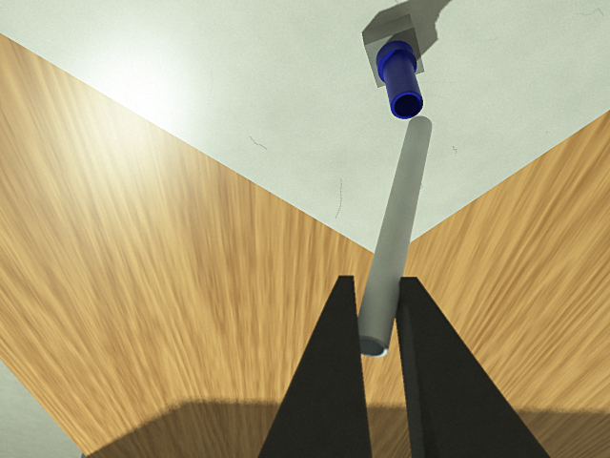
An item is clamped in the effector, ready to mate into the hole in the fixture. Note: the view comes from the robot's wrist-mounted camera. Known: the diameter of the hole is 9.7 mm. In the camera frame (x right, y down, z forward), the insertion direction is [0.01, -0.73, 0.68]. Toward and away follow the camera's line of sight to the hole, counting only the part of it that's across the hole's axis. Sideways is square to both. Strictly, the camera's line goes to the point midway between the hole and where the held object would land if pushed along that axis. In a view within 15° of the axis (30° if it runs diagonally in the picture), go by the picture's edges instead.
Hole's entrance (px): [406, 105]
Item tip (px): [420, 126]
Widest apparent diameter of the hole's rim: 27 px
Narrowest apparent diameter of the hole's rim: 22 px
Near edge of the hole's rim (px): [404, 95]
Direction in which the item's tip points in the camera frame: [0.29, -0.69, 0.66]
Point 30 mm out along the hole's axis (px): [419, 155]
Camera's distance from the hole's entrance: 18.6 cm
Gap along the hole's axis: 3.7 mm
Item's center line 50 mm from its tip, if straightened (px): [446, 220]
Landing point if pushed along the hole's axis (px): [418, 120]

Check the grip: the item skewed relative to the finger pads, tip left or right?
Right

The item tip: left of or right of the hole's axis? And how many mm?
Right, 2.7 mm

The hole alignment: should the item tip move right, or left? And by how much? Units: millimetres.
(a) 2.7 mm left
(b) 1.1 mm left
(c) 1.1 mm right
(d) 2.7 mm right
a

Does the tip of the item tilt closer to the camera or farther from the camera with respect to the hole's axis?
Farther

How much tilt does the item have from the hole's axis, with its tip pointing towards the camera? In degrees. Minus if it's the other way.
-7

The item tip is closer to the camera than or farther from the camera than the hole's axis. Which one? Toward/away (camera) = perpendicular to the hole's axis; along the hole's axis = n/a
Farther
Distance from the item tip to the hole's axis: 8.5 mm
